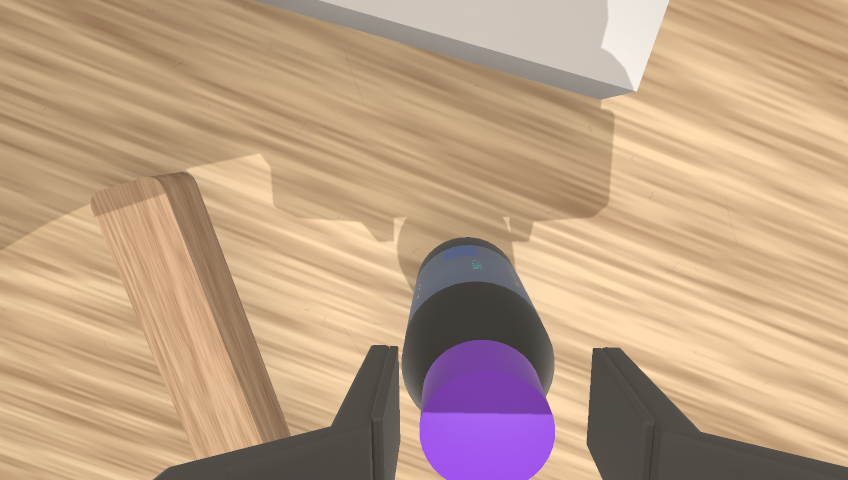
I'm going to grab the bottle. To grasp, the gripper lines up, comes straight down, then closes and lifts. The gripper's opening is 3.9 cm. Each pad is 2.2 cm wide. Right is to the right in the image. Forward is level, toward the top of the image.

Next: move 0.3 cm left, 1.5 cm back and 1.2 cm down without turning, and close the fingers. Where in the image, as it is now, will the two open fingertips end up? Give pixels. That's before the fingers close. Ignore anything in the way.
(391, 427) and (557, 429)

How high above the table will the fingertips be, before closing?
8.8 cm

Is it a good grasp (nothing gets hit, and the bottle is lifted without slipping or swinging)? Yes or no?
Yes

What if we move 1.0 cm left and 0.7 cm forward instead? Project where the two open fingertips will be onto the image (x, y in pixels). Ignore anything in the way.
(349, 361) and (539, 363)

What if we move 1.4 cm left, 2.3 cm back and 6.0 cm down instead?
(373, 365) and (490, 366)

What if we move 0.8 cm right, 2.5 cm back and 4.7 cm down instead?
(441, 390) and (568, 392)

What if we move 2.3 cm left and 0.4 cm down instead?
(295, 383) and (475, 385)

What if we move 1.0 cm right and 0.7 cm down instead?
(449, 379) and (628, 381)

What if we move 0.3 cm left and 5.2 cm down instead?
(406, 308) and (532, 309)

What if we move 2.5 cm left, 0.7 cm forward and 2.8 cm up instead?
(219, 445) and (475, 450)

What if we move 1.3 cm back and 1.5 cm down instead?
(405, 412) and (567, 414)
